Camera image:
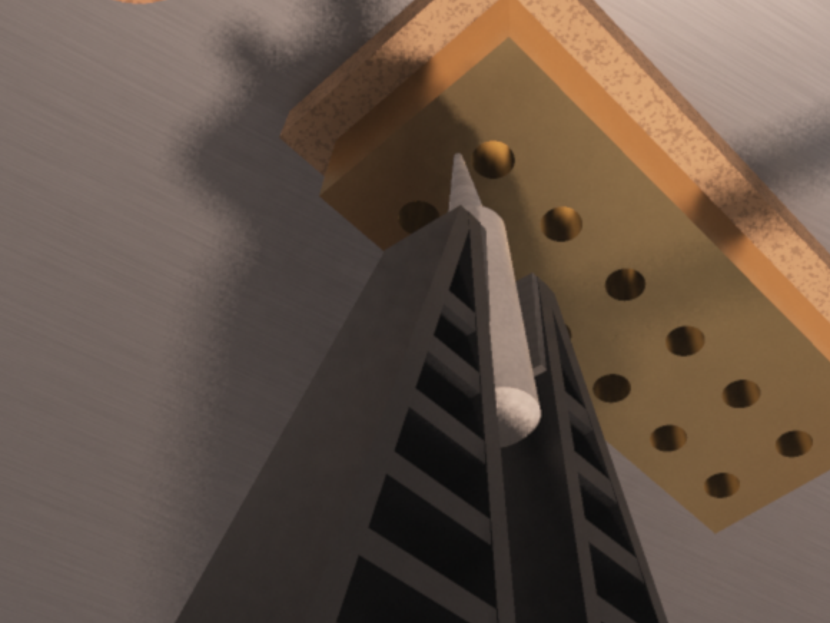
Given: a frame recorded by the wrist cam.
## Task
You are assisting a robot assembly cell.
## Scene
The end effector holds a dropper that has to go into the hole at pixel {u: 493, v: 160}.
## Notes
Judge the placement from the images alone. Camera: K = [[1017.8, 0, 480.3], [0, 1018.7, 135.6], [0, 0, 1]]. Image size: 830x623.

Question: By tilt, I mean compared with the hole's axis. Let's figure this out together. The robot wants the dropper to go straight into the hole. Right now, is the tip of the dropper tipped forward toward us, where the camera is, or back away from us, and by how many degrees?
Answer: Forward toward us, 5 degrees.
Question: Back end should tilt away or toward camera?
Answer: toward
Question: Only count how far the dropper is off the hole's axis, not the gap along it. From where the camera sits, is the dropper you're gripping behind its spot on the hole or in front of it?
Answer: In front
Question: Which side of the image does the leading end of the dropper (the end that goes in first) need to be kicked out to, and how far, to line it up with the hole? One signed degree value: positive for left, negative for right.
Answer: -8°
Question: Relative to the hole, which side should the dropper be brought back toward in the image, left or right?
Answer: Right
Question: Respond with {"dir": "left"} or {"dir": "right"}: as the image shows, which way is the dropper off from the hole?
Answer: {"dir": "left"}
